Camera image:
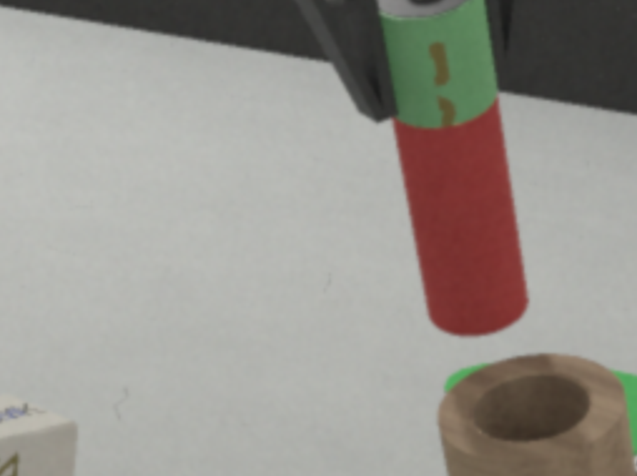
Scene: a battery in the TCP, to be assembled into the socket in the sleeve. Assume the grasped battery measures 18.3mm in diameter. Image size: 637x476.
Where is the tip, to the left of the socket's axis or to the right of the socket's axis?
left

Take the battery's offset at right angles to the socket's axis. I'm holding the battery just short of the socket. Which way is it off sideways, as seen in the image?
Left.

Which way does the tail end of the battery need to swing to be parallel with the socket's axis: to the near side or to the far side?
far side

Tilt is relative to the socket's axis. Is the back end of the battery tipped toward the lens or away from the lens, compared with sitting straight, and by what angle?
Toward the lens, 6.0°

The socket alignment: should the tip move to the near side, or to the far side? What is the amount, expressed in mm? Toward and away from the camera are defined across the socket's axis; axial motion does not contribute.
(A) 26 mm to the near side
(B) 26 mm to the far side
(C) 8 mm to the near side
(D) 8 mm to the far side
A

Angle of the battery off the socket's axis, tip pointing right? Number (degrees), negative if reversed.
-0.3

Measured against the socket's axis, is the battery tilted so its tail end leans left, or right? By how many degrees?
0.3° right

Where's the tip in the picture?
(478, 306)

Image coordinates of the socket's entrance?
(530, 405)

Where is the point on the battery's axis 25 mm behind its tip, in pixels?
(459, 193)

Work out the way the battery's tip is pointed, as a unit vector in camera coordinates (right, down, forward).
[0.18, 0.81, 0.56]

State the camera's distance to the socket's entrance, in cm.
35.8 cm

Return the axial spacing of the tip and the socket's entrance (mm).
5

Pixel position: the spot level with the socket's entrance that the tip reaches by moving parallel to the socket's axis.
(482, 331)

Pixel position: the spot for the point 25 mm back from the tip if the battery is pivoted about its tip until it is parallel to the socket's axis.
(457, 185)
